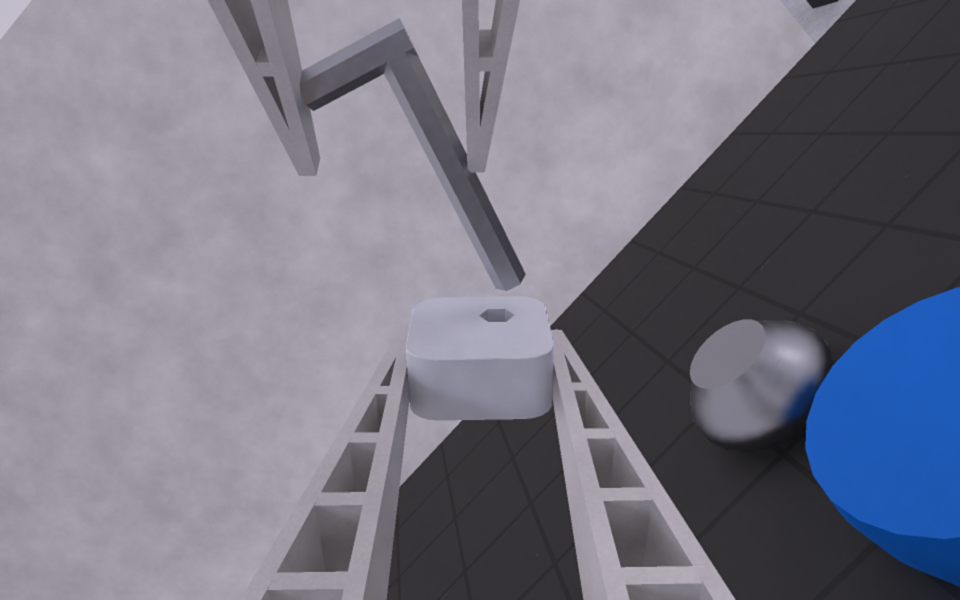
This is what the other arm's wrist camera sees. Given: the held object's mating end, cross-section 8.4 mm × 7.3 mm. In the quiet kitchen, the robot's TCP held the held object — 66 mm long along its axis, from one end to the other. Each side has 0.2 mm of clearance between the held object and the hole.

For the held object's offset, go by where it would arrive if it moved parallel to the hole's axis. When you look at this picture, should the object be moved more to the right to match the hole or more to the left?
left
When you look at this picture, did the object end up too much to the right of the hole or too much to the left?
right
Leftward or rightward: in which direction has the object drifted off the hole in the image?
Rightward
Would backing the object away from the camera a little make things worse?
Yes
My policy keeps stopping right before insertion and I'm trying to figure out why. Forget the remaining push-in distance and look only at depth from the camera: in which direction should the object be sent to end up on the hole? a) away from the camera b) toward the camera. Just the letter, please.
b
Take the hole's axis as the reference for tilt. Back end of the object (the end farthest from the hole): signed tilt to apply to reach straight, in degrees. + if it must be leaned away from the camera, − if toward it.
4°
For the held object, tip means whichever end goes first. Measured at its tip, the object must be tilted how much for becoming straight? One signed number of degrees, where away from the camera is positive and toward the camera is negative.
-4°
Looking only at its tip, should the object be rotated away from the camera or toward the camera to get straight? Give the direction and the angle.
Toward the camera, 4°
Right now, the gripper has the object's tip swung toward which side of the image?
Right
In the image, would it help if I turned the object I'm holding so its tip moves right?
No
